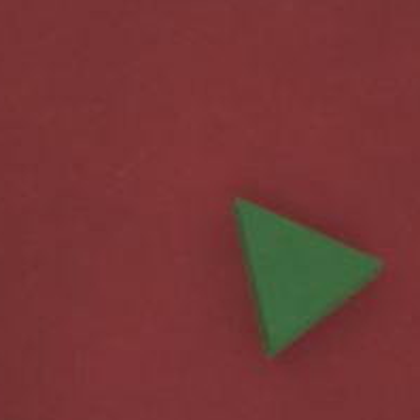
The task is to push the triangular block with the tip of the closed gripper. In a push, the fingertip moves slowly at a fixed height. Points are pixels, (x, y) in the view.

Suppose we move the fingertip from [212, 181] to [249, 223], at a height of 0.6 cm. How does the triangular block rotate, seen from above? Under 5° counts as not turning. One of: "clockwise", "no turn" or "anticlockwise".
no turn
